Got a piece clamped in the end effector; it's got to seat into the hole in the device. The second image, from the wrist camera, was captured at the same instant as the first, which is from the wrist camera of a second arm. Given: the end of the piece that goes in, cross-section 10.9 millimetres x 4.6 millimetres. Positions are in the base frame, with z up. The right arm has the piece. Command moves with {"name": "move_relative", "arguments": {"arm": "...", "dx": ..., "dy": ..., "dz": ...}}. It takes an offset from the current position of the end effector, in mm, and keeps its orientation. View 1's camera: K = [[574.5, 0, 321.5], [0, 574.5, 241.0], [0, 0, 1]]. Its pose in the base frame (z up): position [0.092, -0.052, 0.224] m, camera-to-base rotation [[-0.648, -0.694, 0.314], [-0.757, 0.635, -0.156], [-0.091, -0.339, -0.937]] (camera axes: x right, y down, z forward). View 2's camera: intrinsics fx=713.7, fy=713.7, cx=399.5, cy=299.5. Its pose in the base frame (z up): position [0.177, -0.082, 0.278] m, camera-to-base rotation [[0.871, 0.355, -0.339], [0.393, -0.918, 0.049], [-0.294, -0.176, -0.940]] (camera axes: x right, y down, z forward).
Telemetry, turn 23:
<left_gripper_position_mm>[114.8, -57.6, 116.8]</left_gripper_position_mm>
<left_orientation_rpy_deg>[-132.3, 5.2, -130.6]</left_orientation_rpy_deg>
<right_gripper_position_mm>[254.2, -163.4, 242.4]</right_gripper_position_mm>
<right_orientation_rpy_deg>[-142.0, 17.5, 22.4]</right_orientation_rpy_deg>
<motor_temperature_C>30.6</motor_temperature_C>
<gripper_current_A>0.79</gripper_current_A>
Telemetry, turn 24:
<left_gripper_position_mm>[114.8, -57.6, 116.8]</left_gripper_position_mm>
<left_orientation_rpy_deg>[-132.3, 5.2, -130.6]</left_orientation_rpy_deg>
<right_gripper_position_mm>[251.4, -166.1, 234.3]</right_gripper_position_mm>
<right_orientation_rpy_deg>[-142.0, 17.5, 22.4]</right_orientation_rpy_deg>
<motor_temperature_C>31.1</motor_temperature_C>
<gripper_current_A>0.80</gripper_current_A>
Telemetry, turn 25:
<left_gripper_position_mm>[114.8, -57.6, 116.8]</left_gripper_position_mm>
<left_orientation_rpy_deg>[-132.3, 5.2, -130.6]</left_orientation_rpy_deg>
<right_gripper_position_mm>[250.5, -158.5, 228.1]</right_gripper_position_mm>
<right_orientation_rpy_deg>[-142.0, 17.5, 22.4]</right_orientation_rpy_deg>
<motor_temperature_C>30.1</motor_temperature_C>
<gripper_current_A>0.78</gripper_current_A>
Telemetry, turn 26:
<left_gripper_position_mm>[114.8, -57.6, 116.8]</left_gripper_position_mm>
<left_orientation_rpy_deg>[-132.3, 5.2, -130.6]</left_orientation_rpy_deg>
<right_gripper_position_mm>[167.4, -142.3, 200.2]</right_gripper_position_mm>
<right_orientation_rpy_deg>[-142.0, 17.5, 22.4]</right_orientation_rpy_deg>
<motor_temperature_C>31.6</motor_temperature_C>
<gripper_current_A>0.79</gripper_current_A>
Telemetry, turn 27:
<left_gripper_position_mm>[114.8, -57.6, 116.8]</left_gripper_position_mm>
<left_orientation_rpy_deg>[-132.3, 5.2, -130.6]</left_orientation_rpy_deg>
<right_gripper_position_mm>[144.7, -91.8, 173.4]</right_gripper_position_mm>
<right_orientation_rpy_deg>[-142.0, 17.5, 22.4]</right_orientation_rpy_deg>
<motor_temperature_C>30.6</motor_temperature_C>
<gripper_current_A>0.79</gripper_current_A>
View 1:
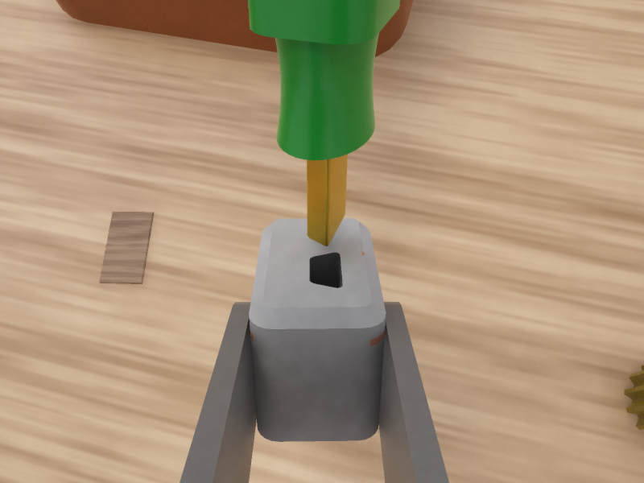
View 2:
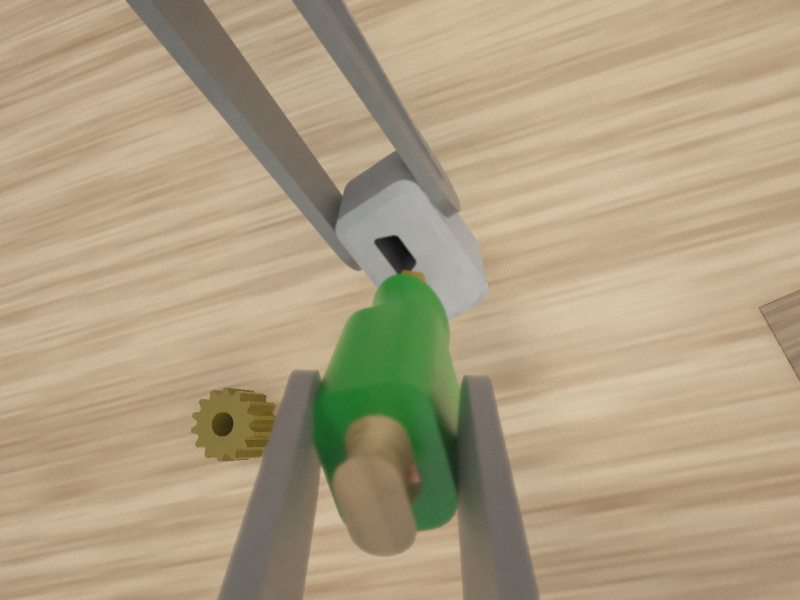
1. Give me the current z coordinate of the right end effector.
173.4
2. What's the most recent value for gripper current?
0.79 A
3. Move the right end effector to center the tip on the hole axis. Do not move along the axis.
{"name": "move_relative", "arguments": {"arm": "right", "dx": -5.1, "dy": 3.7, "dz": 5.5}}
